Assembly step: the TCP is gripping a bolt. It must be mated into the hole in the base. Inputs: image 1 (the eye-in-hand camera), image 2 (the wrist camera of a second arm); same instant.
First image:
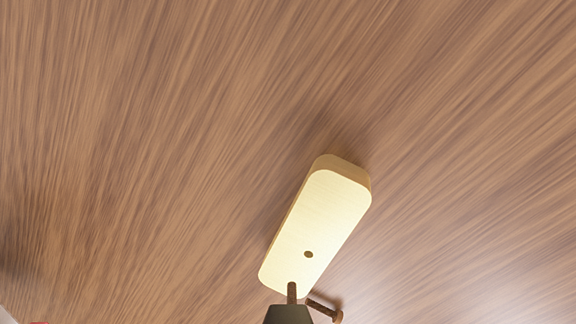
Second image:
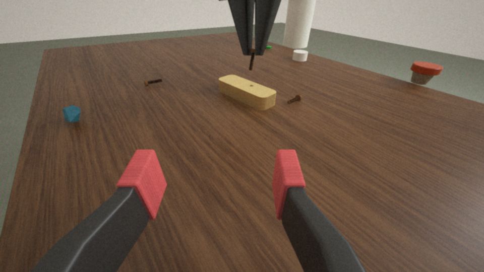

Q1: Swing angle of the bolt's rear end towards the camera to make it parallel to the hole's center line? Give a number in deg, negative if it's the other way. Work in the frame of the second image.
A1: 10

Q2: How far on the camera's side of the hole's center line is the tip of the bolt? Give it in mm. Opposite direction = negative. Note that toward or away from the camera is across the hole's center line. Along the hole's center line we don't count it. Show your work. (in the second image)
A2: The second image: tip at [250, 70], hole at [251, 85]
The first image: tip at [291, 284], hole at [308, 254]
Let g be the gap along the axis, d the offset away from the second image's camera, and s the offset to the right in the second image
s ≈ -2.5 mm
In the second image it looks 19.7 mm out along the axis: 0.93 g + 0.37 d = 19.7
In the first image it looks -5.0 mm across the axis (right is positive): 0.89 d + 0.45 s = -5.0
Solving: g = 22.9 mm, d = -4.4 mm
Answer: 4.4

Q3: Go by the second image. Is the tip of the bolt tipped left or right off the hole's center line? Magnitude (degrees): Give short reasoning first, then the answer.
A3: Tip at [250, 70]
20 mm back along its center line: [253, 54]
If it were straight, that would be at [251, 54]
The difference has a component of 1.9 px right
At about 0.78 px/mm, that's 1.9 / 0.78 = 2.4 mm
Its rear end leans asin(2.4 / 20) = 7° that way, so its tip points left
Answer: Left, 7 deg

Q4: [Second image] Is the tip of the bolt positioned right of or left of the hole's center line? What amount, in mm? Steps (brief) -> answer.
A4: Tip at [250, 70], hole at [251, 85]
Gap along the axis ≈ 23.0 mm
Pushed straight in, it lands at [249, 86]
Its miss has a component of 1.8 px left
Scale that way ≈ 0.71 px/mm
Offset = 1.8 / 0.71 = 2.5 mm
Answer: Left, 2.5 mm

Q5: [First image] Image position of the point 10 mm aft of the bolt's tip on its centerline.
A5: [291, 302]

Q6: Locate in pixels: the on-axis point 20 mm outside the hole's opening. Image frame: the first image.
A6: [302, 282]

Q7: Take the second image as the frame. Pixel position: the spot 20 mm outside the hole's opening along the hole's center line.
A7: [252, 71]

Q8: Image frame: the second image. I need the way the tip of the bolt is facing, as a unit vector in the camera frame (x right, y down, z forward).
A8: [-0.15, 0.88, 0.44]

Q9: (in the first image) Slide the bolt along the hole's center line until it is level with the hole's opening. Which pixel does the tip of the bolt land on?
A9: [300, 251]
